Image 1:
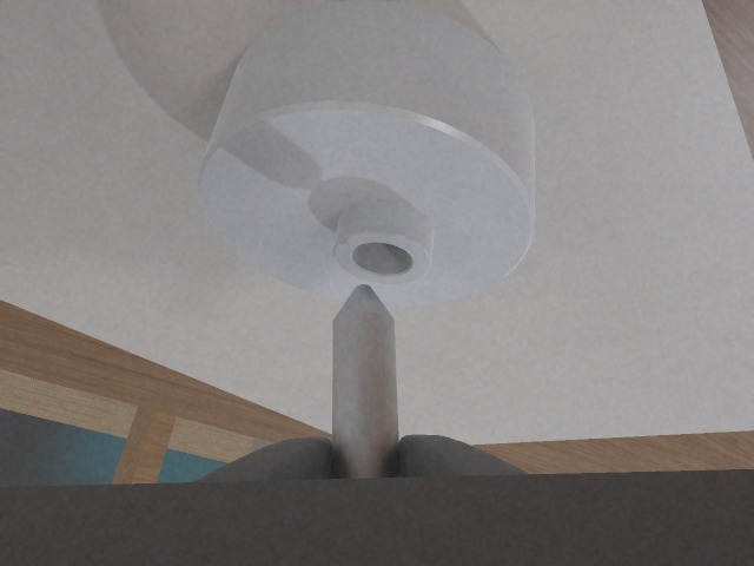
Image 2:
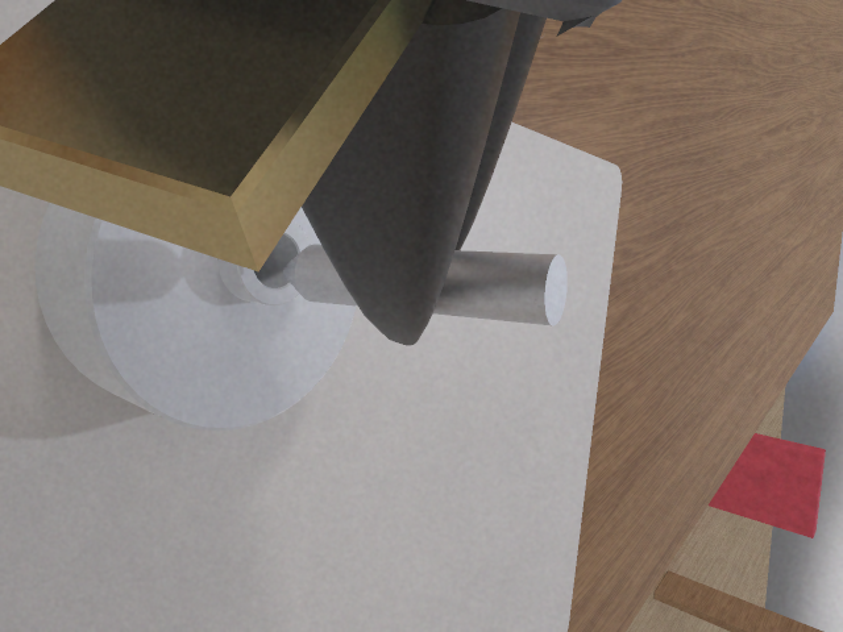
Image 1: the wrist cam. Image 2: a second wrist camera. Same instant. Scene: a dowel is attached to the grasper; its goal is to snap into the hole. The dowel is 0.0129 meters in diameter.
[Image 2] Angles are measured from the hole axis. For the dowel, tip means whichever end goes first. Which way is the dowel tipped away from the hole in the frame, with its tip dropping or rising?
dropping
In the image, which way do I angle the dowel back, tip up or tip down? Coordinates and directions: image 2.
Tip up
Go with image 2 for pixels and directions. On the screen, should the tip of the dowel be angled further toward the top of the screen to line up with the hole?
Yes
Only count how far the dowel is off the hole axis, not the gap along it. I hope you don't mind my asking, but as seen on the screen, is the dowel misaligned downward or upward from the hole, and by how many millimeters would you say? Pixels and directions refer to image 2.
Downward, 2 mm
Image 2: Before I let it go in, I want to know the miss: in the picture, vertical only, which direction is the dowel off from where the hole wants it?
Down
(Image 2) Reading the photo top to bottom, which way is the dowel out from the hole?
Toward the bottom
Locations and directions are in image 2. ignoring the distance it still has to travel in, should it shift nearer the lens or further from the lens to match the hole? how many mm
further from the lens, 2 mm
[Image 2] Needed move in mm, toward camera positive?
-2 mm
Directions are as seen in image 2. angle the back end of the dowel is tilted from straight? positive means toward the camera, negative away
-10.9°
